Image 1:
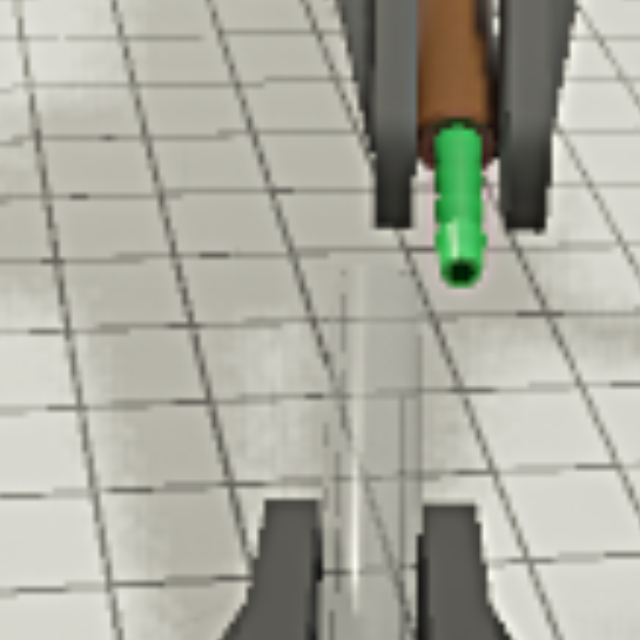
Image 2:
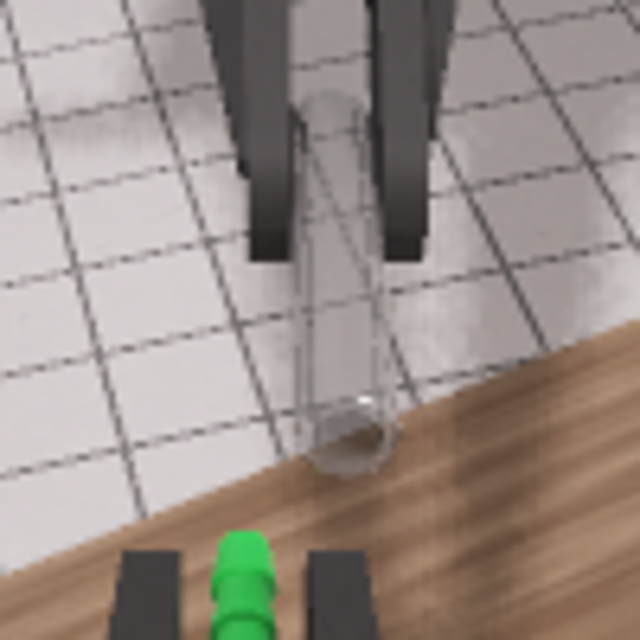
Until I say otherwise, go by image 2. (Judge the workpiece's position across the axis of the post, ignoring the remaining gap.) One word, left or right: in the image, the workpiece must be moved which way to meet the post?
left

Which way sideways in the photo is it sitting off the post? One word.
right

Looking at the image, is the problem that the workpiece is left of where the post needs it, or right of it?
It's right of it.

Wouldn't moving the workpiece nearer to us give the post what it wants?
No

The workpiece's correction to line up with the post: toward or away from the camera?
Away

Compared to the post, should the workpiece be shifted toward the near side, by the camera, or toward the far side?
Toward the far side, 3.6 mm.
